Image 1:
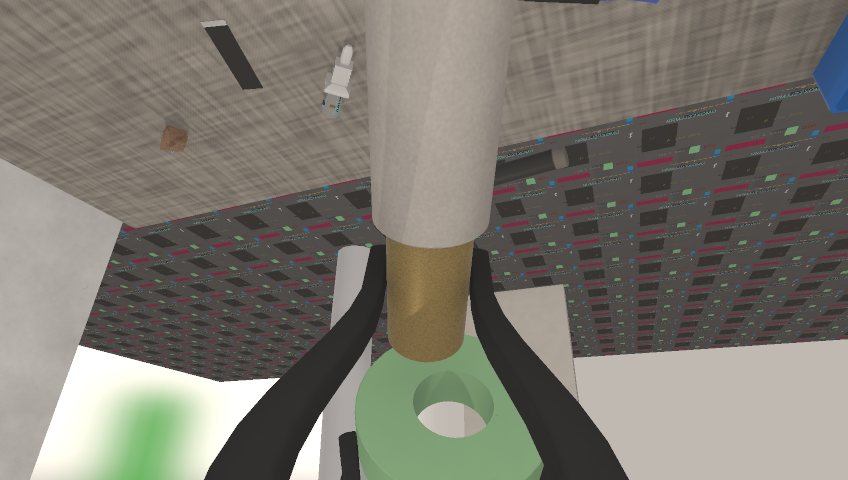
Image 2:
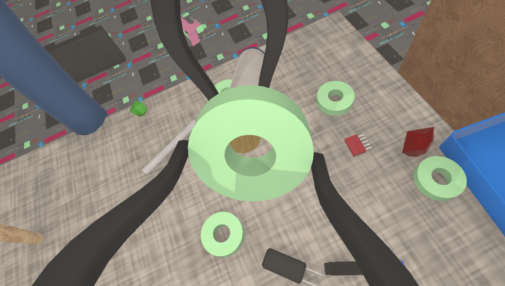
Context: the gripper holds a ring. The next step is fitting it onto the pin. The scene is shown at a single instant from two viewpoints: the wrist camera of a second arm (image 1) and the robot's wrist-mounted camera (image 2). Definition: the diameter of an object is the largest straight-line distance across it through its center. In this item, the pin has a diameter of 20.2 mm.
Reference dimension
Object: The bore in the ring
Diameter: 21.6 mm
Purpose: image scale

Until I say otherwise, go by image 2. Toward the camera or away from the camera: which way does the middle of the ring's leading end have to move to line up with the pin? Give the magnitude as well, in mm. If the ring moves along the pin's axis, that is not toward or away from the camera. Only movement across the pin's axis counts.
away, 10.6 mm
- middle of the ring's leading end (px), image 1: [453, 401]
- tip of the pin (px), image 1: [425, 333]
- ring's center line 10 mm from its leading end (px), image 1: [451, 425]
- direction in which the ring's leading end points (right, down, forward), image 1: [0.03, -0.84, -0.54]
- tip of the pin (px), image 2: [241, 137]
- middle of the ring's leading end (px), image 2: [251, 138]
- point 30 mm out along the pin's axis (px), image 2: [235, 174]
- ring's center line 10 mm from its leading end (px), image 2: [250, 151]
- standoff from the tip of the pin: 16.1 mm
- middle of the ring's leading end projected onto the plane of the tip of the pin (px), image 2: [253, 121]
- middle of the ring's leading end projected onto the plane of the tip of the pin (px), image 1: [457, 359]

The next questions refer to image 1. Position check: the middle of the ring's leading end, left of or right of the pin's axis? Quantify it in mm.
right, 8.5 mm

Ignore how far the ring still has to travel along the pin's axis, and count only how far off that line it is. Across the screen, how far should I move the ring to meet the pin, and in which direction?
8.5 mm to the left
